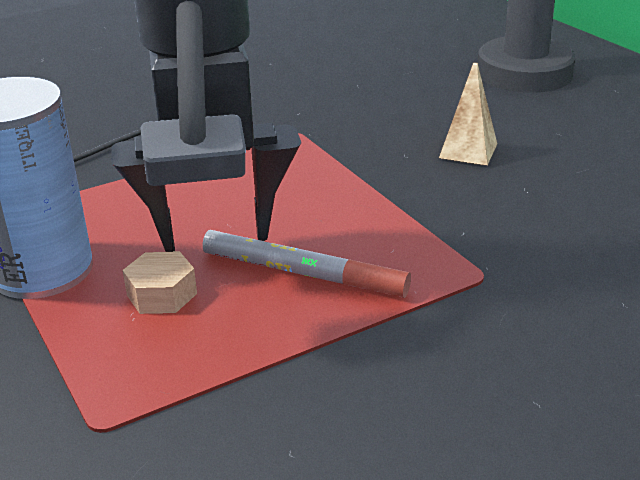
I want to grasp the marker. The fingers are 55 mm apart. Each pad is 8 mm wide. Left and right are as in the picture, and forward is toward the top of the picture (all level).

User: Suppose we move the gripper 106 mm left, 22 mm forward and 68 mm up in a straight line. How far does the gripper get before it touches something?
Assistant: About 31 mm
